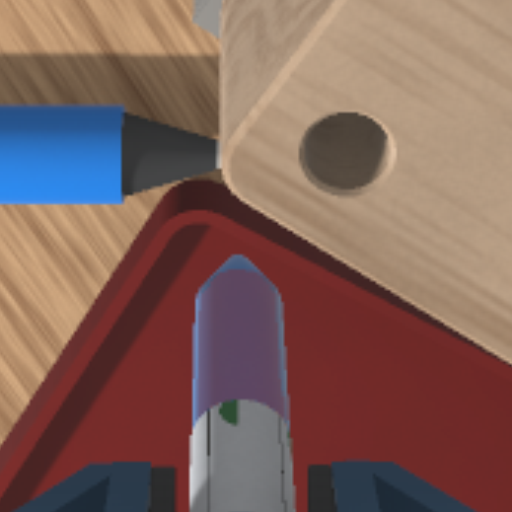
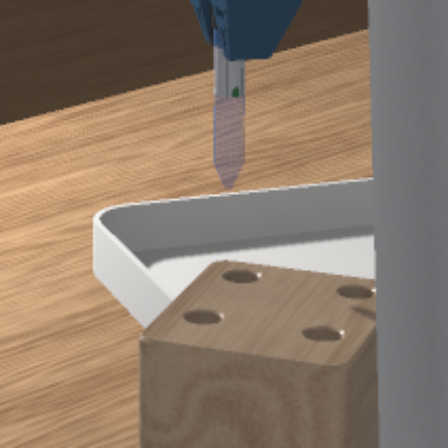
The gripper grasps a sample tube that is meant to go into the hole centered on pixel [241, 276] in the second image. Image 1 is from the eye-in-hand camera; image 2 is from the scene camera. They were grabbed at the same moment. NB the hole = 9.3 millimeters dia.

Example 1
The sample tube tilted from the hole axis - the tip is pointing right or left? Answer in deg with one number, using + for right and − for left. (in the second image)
0

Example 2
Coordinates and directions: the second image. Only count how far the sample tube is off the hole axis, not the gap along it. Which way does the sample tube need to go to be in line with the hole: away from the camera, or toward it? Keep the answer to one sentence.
It needs to go toward the camera.

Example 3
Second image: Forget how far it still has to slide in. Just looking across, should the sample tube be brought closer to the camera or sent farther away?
closer

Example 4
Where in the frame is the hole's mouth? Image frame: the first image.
(347, 153)

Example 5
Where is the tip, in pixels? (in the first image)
(237, 263)

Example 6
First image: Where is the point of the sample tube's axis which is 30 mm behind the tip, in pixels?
(241, 476)

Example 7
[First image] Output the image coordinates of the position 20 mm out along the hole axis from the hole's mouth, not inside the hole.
(362, 257)

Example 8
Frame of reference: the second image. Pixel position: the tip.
(228, 188)

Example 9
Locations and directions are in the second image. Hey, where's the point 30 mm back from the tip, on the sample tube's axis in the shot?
(229, 78)

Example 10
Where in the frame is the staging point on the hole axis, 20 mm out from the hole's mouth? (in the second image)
(242, 203)

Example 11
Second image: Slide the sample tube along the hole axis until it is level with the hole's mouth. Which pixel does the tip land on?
(227, 261)

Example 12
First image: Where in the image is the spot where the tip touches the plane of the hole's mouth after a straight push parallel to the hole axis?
(236, 158)
